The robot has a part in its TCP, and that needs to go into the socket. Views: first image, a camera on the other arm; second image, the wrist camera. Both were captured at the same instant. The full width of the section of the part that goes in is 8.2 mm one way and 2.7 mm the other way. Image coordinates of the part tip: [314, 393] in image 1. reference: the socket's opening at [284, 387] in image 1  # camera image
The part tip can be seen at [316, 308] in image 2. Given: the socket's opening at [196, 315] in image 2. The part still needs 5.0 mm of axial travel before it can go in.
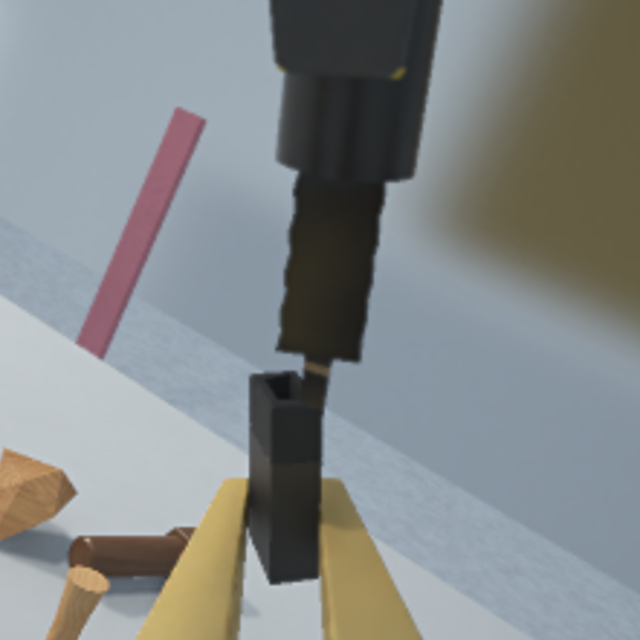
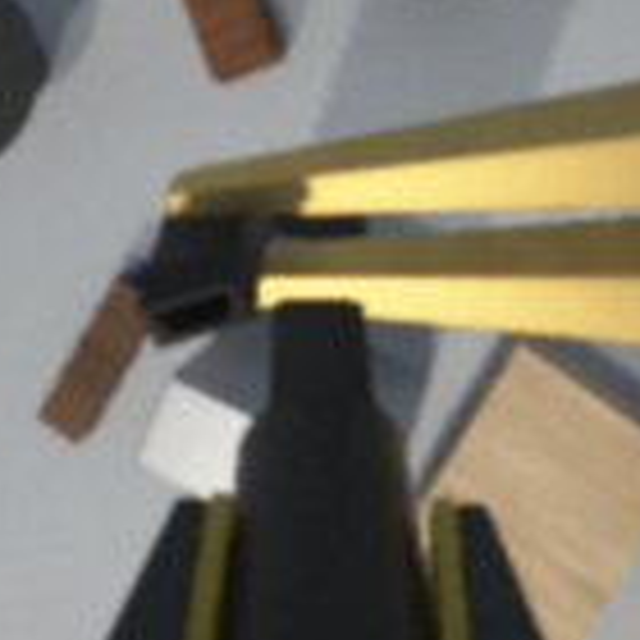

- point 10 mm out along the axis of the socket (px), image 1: [286, 309]
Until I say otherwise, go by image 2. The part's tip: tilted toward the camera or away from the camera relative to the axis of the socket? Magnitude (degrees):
away, 6.0 deg
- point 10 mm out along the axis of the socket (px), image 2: [183, 376]
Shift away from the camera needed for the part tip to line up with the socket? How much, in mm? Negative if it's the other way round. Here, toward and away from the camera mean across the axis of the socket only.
+6.2
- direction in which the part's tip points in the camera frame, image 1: [-0.11, 0.92, 0.37]
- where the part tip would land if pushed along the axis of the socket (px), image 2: [317, 281]
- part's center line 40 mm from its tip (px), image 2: [326, 608]
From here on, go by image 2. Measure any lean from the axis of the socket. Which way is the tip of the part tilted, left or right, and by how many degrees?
Left, 1.9 degrees
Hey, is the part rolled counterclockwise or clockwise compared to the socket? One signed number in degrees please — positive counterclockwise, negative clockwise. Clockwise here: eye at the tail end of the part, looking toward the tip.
-21.1
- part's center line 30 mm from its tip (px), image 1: [352, 104]
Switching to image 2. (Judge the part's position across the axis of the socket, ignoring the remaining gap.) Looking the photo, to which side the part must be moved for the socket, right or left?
Left
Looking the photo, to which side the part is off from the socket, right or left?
Right
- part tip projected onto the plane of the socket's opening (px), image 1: [313, 435]
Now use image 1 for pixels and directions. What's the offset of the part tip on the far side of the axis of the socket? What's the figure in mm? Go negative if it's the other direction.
-14.1
